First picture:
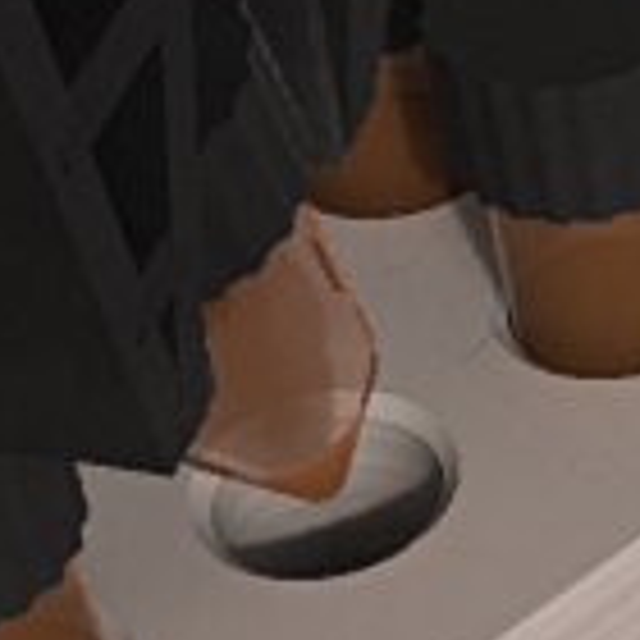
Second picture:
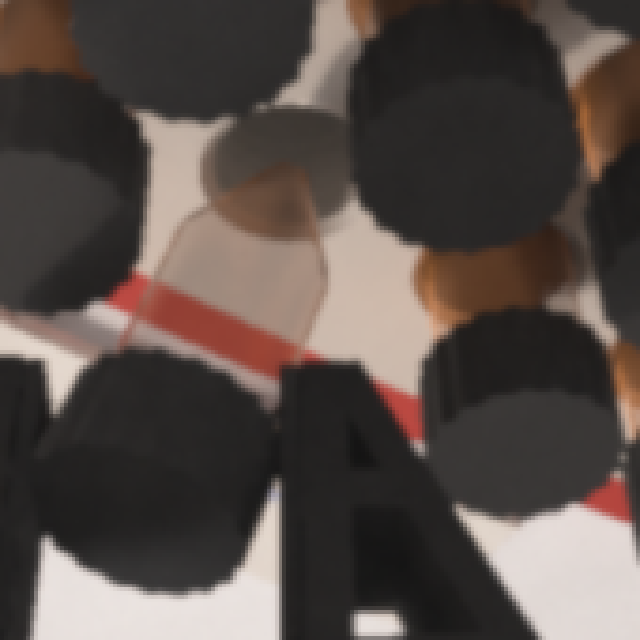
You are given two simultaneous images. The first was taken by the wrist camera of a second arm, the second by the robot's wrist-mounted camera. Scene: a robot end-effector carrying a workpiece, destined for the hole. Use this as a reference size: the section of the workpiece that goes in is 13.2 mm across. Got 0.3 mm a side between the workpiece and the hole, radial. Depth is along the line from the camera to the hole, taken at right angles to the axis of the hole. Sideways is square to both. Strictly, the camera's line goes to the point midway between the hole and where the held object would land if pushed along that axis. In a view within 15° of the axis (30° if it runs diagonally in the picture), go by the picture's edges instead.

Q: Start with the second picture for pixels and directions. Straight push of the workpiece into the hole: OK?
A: Not yet. Swing the workpiece's tail end 16 degrees right, pivoting on its tip. Then push it straight in.
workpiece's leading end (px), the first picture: (319, 477)
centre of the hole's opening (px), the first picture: (324, 482)
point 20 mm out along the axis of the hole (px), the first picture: (251, 226)
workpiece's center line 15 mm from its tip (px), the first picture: (242, 345)
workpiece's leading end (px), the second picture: (288, 177)
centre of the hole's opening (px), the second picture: (291, 174)
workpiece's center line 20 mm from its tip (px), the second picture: (219, 332)
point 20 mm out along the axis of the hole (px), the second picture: (291, 334)
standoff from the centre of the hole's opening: 1 mm
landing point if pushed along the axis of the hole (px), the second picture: (288, 172)
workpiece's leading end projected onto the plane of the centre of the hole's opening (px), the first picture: (321, 484)
